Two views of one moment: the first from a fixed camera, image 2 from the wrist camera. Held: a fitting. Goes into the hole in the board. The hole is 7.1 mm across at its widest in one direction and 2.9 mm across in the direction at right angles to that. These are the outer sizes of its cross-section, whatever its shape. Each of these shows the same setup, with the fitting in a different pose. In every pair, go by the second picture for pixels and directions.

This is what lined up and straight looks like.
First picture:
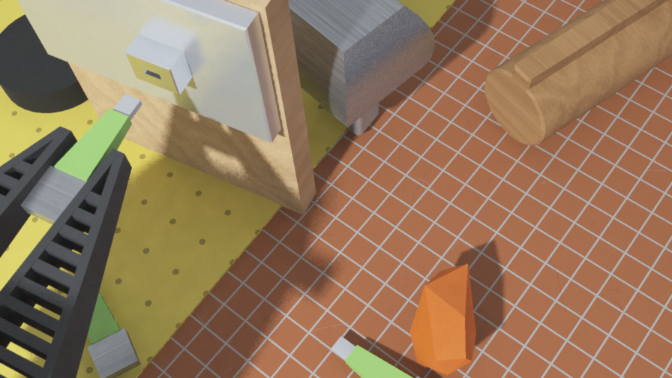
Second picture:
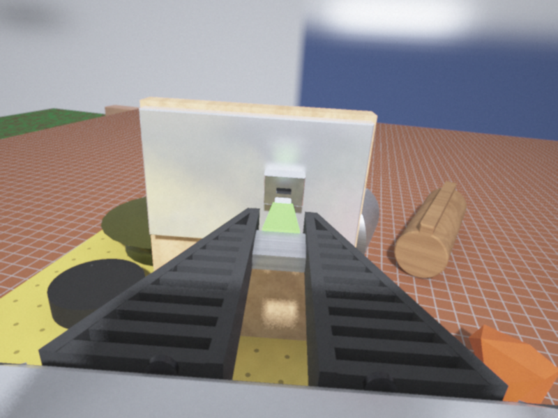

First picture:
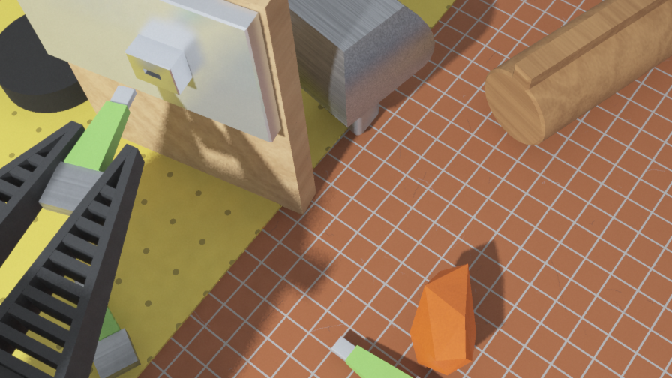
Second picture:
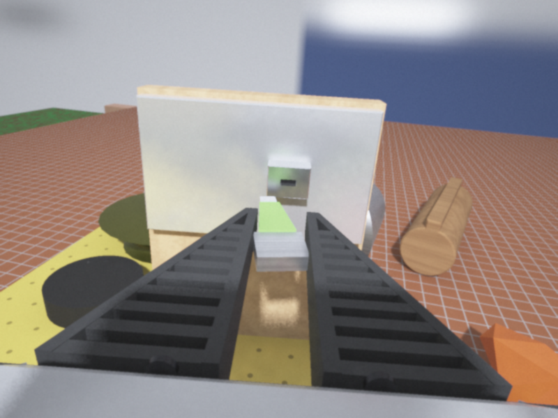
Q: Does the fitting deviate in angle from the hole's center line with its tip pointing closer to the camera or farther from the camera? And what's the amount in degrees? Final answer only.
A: 0°

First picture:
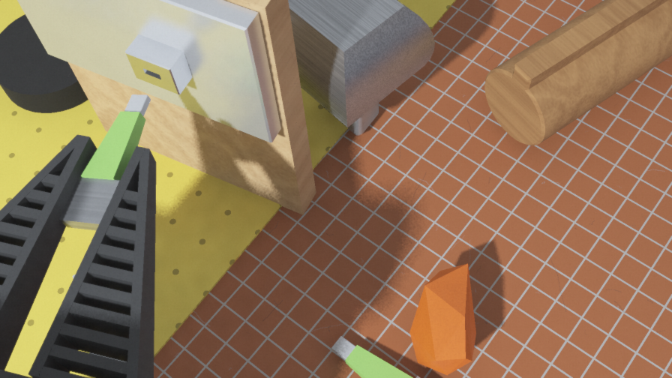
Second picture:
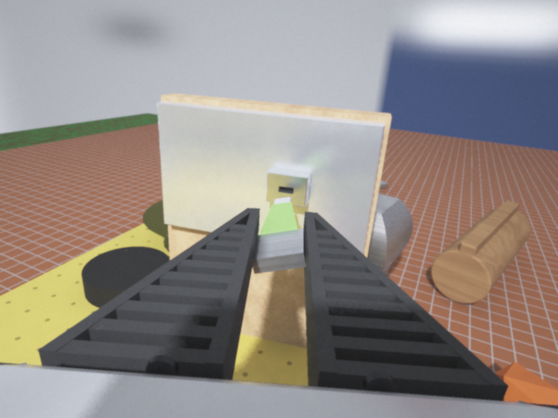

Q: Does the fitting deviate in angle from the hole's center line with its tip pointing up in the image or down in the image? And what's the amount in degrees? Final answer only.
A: Up, 2°
